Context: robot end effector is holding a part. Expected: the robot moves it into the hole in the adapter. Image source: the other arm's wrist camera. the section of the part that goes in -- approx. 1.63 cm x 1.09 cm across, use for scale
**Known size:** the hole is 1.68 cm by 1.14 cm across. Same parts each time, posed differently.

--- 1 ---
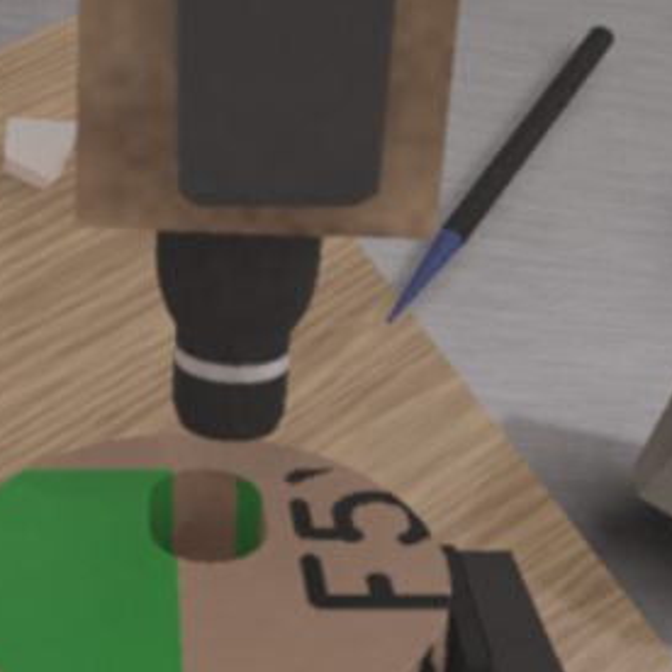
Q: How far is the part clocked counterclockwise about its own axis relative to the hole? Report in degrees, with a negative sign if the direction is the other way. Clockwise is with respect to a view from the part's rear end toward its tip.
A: -1
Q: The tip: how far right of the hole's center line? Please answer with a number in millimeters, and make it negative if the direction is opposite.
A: 1.7
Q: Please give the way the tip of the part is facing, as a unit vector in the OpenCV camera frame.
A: [-0.03, 0.95, 0.30]

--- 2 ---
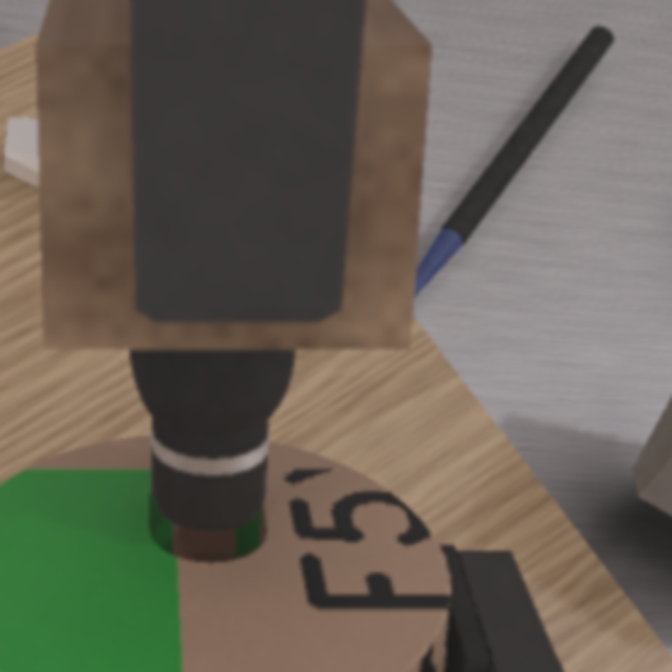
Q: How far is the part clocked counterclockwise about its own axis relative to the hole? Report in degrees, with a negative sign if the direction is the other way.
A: 0
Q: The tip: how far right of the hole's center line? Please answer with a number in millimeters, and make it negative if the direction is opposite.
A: 0.0
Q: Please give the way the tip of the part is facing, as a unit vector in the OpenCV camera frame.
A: [0.00, 0.94, 0.33]
